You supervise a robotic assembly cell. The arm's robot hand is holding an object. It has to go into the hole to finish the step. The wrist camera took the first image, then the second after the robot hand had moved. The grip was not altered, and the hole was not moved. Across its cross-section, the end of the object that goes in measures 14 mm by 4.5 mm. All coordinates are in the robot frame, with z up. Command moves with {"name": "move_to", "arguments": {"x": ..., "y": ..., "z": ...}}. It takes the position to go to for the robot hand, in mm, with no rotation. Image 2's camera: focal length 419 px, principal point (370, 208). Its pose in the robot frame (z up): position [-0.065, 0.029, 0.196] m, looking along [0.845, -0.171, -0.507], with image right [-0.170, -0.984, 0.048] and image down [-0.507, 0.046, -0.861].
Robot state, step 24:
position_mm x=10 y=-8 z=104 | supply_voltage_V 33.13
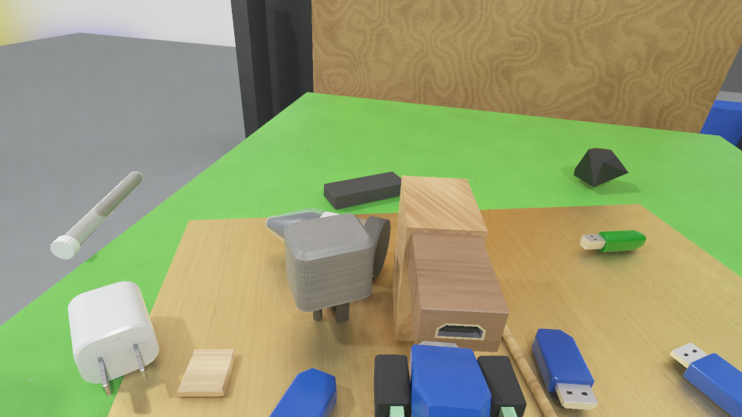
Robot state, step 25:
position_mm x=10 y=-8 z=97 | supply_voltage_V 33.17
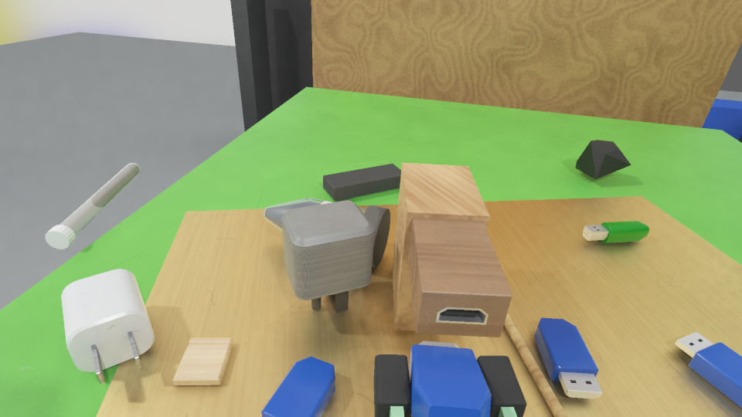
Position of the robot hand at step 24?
x=10 y=-8 z=104

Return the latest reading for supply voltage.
33.17 V

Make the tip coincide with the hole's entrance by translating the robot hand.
{"name": "move_to", "arguments": {"x": 15, "y": -17, "z": 105}}
